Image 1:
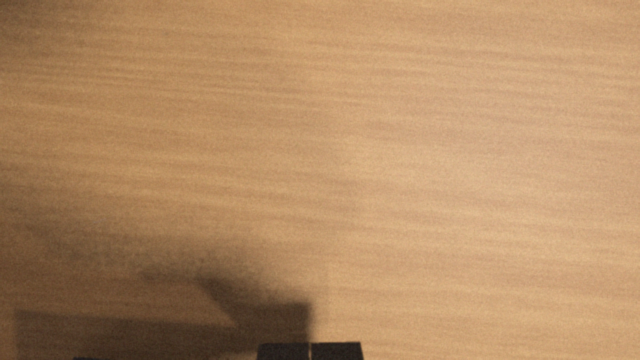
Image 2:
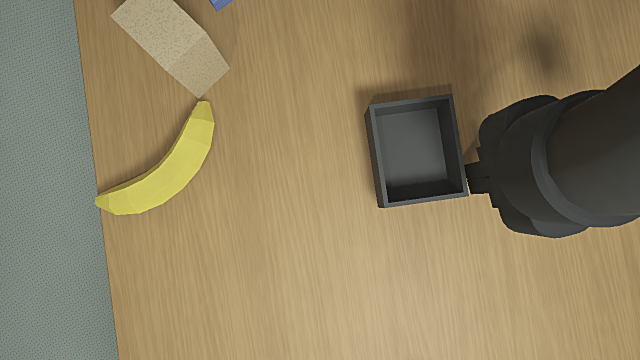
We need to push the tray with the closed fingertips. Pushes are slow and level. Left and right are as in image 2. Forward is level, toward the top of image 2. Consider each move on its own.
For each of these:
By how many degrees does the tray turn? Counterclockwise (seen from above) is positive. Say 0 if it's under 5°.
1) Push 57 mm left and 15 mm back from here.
-37
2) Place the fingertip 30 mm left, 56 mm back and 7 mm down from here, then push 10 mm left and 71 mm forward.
16
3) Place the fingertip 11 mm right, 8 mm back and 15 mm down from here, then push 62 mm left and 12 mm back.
-34
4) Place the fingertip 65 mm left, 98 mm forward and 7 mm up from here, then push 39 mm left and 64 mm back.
36
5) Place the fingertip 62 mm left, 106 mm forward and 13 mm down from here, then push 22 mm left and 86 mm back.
25
